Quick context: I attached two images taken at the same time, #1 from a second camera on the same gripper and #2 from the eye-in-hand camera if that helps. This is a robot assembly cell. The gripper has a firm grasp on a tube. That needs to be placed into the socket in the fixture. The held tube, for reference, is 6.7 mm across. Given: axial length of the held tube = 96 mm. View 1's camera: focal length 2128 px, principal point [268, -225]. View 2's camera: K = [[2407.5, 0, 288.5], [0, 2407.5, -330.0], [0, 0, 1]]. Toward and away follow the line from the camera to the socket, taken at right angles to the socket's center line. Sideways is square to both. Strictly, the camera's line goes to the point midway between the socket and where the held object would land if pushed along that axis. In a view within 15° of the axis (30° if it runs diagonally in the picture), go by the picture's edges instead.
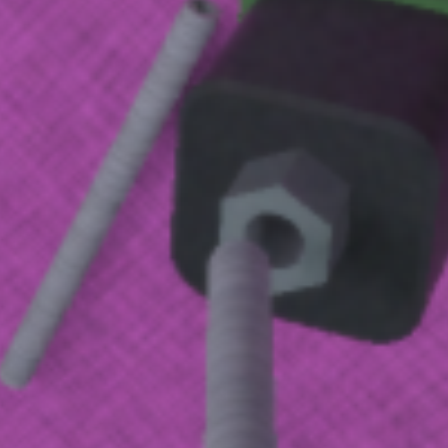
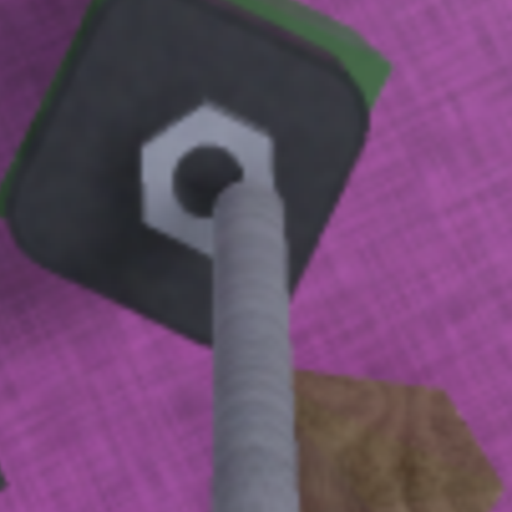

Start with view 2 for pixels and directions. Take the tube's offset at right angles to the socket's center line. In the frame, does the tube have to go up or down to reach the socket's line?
It has to go up in the frame.
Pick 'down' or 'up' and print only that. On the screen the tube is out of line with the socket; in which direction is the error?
down
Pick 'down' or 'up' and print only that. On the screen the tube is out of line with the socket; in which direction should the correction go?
up
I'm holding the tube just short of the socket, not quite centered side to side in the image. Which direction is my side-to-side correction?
Leftward.
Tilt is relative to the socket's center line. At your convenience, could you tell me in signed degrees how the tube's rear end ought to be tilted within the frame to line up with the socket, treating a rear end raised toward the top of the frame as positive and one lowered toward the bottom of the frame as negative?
+20.6°
